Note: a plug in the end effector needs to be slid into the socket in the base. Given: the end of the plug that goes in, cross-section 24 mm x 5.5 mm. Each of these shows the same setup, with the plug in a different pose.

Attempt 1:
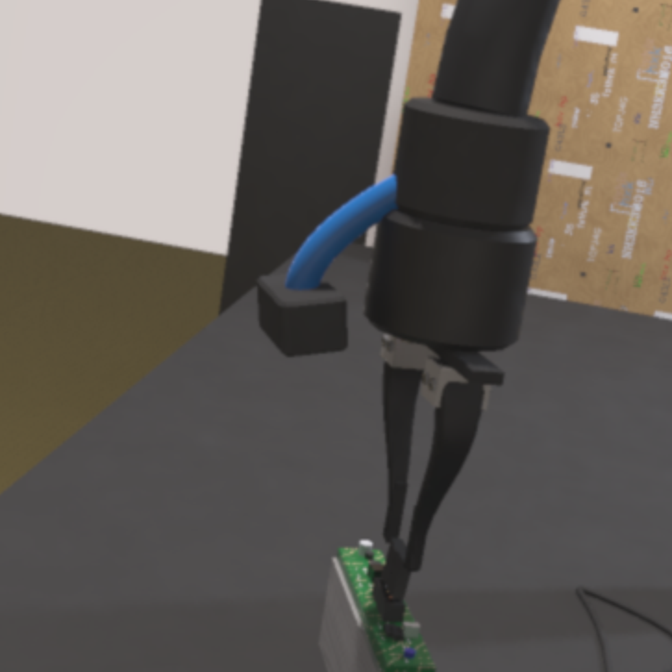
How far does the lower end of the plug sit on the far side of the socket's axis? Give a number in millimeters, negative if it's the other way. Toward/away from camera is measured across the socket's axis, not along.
-3
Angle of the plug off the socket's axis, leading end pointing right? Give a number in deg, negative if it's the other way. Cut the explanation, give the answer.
-6
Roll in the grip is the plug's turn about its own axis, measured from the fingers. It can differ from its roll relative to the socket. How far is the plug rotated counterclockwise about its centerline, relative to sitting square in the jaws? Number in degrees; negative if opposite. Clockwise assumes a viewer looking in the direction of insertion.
-6
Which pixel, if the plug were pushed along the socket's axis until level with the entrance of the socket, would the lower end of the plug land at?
[390, 593]
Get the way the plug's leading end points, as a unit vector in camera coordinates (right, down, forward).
[-0.26, 0.94, 0.21]
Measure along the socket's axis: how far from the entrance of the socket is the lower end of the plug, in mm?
3 mm

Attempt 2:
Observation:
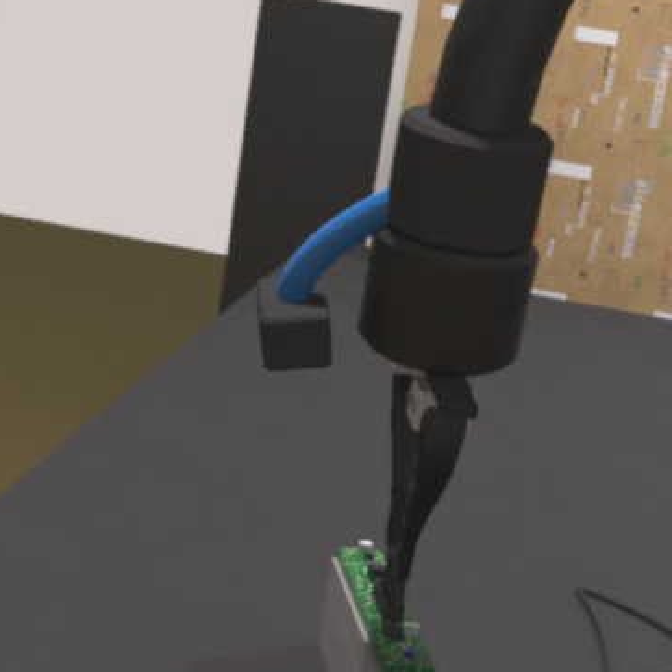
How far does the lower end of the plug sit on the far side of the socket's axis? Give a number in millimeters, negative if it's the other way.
-6
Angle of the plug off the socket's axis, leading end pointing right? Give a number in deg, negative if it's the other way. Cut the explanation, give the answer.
3
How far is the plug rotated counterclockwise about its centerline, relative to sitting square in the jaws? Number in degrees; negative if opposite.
0
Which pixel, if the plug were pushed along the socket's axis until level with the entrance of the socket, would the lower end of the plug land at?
[392, 597]
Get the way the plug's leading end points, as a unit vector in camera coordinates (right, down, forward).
[-0.10, 0.97, 0.20]
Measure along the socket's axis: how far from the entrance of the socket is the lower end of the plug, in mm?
2 mm
